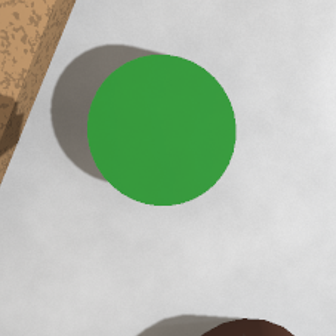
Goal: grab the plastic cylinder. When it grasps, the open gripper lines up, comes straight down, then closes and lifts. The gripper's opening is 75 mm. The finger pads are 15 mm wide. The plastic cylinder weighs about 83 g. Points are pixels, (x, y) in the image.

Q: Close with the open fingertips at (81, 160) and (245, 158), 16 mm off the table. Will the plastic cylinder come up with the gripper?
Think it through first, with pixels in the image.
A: Way in: clear.
The fingers overlap it by 14 mm from their tips.
Width at the pads: 61 mm
Once gripped, the pads press on it about 10° from head-on.
Weight: about 83 g
Center of mass: (163, 129), 13 mm horizontally from the middle of where it's gripped
The pads can hold that.
Answer: Yes
